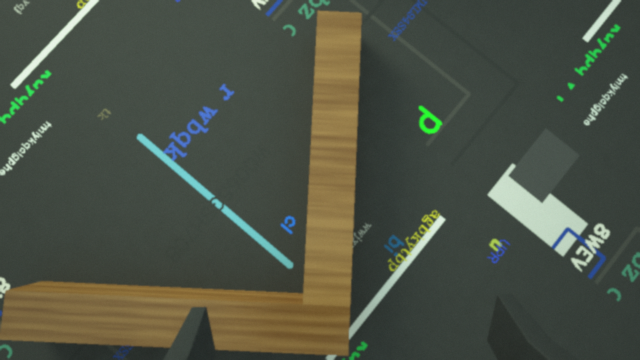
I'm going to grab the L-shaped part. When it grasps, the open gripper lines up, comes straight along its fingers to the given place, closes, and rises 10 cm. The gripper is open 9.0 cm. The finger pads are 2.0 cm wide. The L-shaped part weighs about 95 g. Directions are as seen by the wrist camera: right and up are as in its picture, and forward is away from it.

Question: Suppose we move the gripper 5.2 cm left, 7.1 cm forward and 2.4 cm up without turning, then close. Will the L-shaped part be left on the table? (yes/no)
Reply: yes

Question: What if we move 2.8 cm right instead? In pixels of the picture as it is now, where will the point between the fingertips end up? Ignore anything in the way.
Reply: [438, 324]

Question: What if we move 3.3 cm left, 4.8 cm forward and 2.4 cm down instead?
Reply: [270, 335]
